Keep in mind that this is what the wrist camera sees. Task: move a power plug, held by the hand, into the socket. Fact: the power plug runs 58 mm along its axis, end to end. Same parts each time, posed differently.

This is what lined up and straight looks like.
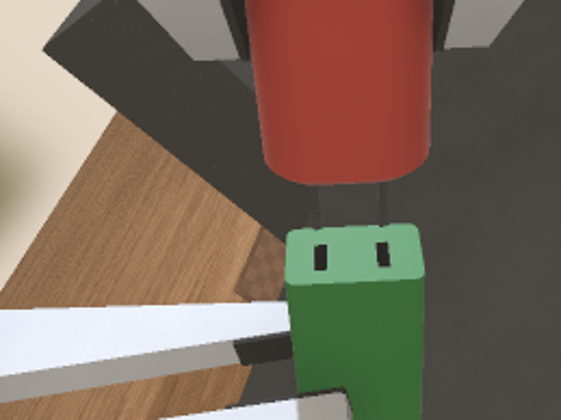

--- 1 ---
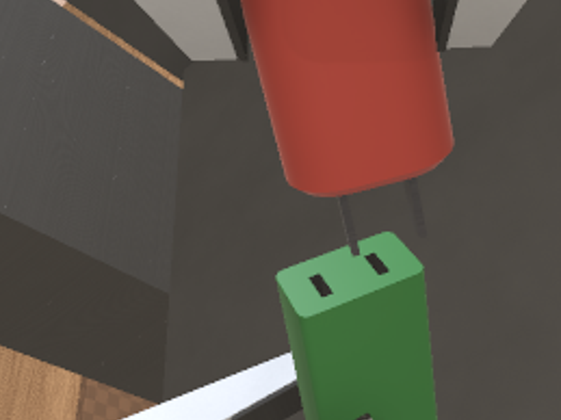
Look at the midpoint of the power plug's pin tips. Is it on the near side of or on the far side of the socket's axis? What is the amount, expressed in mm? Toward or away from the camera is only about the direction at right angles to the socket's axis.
8.9 mm to the near side
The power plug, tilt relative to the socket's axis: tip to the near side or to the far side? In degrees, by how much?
6 degrees to the near side
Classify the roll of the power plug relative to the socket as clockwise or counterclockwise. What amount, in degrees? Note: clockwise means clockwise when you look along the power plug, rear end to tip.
14 degrees clockwise
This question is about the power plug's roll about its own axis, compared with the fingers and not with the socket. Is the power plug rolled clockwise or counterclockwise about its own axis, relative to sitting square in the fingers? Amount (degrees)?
8 degrees counterclockwise
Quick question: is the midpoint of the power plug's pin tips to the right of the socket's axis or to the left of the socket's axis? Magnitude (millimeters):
8.2 mm right
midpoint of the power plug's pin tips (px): [386, 239]

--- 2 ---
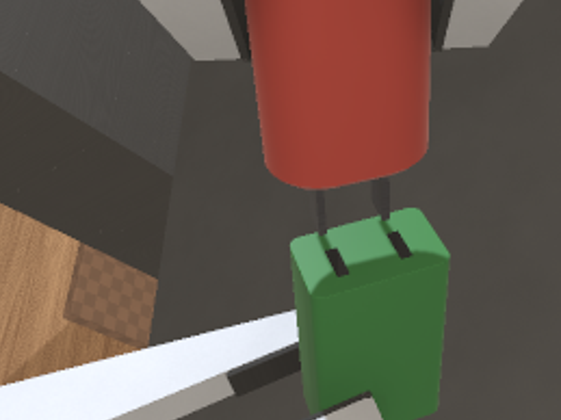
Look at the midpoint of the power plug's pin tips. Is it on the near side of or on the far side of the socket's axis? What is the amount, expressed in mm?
7.0 mm to the far side
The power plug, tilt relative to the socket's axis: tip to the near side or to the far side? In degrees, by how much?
2 degrees to the near side
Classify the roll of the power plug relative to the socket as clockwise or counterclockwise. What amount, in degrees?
3 degrees clockwise
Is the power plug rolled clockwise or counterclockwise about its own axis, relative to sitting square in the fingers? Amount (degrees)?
15 degrees counterclockwise
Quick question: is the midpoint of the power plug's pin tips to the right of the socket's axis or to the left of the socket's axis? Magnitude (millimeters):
3.4 mm left
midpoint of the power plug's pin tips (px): [350, 219]
